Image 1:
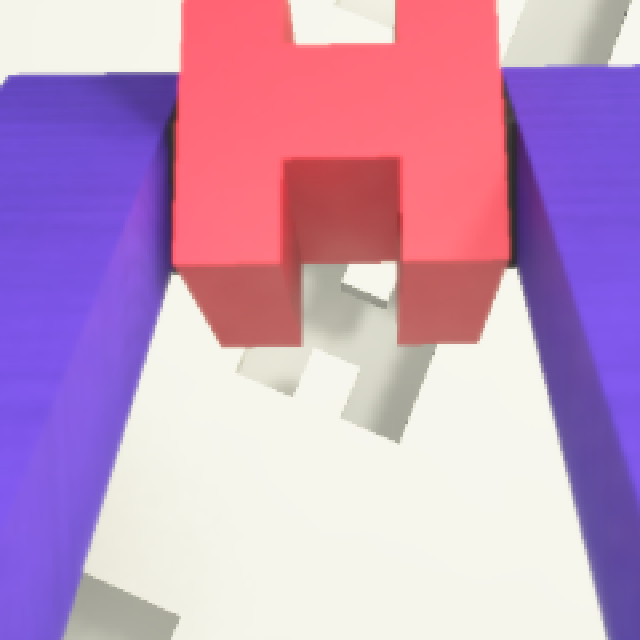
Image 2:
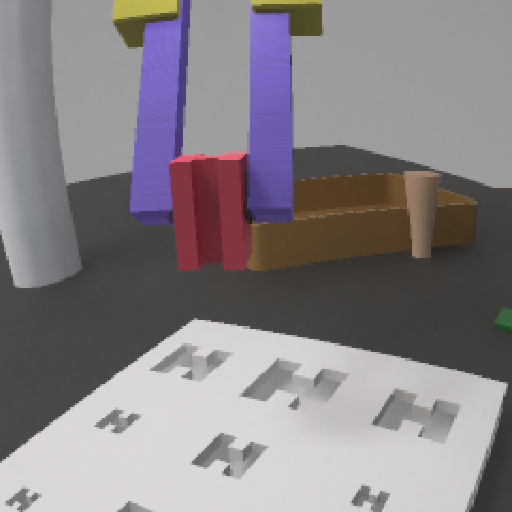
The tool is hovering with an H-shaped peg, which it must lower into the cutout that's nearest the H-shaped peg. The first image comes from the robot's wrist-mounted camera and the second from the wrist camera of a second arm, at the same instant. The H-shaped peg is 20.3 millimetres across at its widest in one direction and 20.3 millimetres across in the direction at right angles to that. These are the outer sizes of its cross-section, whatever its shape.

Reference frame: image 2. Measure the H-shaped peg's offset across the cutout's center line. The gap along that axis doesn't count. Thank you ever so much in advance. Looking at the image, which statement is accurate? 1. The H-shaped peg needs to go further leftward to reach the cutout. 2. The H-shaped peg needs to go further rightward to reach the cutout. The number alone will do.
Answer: 1
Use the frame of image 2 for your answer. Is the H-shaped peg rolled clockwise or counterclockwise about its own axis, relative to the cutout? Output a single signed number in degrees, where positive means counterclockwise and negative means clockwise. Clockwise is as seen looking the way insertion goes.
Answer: 23
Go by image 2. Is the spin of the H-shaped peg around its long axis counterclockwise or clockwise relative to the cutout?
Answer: Counterclockwise
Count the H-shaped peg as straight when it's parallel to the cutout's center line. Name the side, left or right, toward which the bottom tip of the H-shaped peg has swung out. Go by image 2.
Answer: left
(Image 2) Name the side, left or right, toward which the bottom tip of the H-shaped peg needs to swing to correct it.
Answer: right
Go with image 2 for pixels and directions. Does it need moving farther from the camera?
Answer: No.
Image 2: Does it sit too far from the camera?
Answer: Yes.
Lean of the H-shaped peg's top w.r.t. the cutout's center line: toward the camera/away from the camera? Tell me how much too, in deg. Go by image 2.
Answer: 1° away
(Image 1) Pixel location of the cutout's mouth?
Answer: (350, 324)
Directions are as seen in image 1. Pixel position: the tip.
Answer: (348, 217)
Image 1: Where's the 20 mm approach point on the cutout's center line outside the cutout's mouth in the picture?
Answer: (356, 290)
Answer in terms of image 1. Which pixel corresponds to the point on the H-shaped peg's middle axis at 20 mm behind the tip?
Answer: (344, 154)
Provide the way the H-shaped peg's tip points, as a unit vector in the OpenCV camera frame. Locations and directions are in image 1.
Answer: [0.00, 0.40, 0.92]
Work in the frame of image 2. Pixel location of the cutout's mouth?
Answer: (229, 454)
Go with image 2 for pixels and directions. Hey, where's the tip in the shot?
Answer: (216, 260)
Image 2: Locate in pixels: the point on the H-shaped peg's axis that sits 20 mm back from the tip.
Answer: (212, 199)
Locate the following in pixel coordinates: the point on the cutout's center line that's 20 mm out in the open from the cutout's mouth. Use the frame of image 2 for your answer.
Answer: (224, 410)
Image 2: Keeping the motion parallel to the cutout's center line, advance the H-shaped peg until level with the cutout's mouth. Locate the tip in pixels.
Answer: (237, 446)
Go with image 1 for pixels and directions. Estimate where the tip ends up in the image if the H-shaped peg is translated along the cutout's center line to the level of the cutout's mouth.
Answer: (331, 367)
